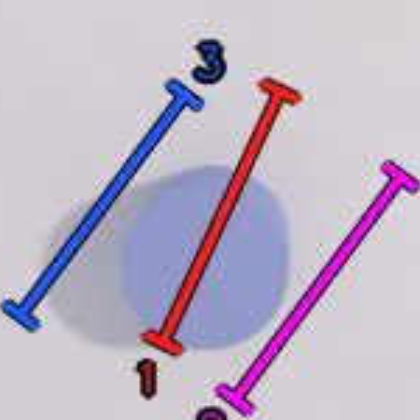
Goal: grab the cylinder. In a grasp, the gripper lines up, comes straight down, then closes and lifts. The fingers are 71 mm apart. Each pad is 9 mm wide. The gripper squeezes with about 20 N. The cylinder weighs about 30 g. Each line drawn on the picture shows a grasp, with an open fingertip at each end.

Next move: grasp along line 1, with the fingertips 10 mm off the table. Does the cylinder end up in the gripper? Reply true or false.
true
